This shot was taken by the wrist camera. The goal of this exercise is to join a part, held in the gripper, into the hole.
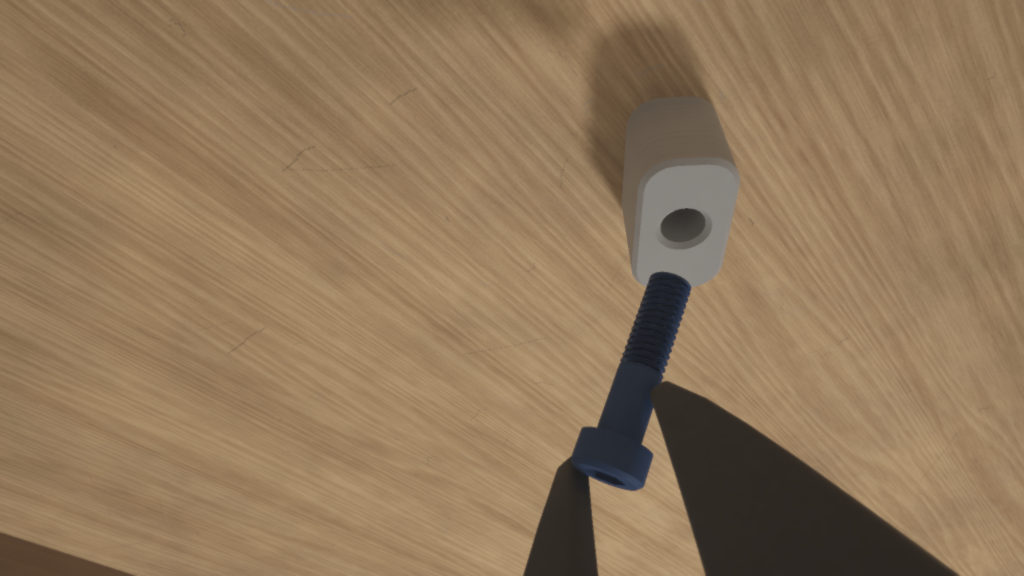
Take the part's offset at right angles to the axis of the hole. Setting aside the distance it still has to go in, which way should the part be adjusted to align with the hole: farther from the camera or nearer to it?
Farther
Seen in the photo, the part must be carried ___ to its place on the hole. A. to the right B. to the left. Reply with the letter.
A
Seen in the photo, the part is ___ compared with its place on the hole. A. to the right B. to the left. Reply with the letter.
B
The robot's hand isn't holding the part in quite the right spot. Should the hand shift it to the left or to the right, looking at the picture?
It should shift it to the right.
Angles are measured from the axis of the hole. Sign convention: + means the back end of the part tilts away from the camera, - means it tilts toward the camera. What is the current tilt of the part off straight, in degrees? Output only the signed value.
+12
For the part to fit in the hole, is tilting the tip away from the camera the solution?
Yes
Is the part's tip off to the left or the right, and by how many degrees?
The right, 26°
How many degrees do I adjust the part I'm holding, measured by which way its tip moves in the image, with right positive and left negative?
-26°
